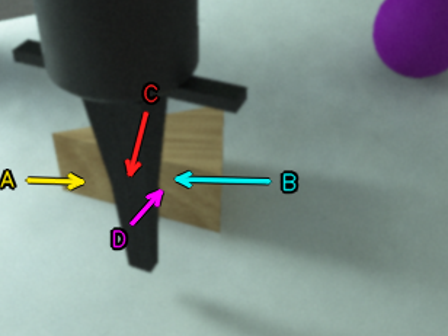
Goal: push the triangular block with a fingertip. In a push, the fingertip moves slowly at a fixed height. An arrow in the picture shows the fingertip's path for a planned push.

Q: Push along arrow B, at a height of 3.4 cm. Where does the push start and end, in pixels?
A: From [268, 181] to [177, 179]

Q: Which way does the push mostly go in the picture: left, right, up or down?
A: left

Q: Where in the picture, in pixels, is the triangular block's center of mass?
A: [166, 165]

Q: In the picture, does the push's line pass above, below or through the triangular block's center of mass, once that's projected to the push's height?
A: Below it

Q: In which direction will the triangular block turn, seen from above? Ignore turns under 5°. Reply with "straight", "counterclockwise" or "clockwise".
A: clockwise
